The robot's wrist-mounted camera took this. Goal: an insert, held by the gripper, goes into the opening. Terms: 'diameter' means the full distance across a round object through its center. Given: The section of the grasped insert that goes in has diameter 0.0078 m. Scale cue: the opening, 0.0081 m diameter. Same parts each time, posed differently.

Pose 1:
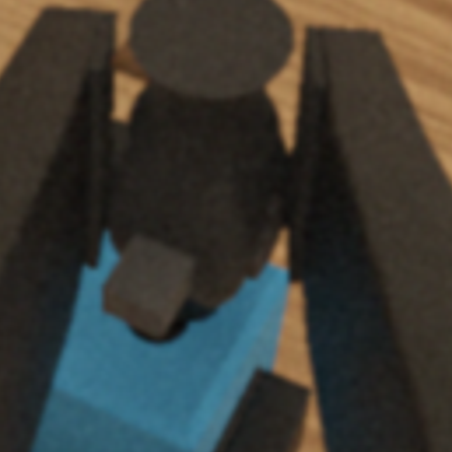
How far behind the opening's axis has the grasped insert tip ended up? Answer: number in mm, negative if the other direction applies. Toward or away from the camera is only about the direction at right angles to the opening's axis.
2
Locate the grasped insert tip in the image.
[191, 297]
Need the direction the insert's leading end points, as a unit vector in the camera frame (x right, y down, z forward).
[-0.06, 0.60, 0.80]

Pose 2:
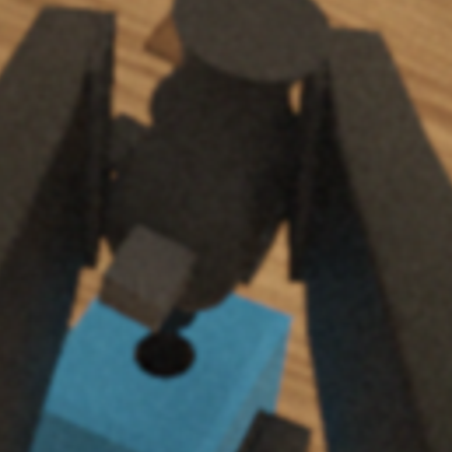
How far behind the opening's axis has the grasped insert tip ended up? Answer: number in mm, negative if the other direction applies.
0
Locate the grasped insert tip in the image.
[166, 308]
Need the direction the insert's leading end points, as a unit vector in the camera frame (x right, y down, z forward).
[-0.21, 0.65, 0.73]

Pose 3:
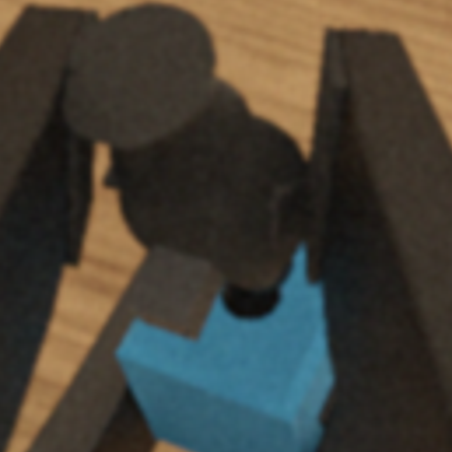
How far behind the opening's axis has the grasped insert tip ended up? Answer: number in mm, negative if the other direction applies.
1
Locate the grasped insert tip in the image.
[265, 265]
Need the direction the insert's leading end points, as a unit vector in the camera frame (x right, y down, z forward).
[0.27, 0.45, 0.85]

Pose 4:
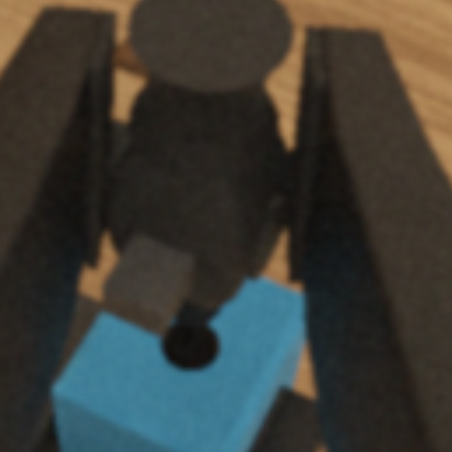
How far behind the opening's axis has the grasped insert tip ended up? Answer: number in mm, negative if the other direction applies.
0
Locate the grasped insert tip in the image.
[192, 301]
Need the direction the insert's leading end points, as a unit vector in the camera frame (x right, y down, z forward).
[-0.06, 0.62, 0.78]
